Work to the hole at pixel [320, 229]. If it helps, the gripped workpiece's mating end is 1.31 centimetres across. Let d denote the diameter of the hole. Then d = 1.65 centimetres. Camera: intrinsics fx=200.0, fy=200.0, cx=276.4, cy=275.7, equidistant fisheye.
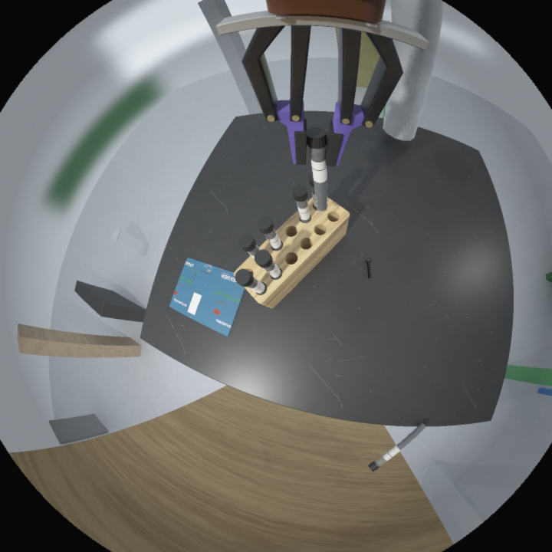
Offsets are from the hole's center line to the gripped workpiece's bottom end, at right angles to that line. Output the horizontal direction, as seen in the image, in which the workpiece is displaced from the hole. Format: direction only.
right
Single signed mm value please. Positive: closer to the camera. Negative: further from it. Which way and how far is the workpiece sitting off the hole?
-12
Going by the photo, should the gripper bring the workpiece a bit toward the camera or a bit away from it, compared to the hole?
A bit toward the camera, 12 mm.
